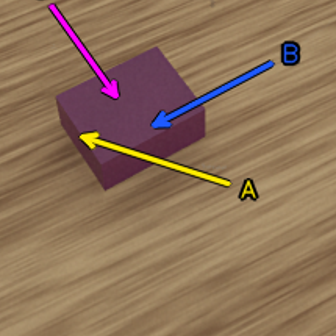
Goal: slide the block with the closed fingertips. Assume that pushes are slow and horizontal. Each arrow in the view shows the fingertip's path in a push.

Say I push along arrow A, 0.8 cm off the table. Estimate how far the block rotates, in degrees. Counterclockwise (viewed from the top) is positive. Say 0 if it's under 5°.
-40
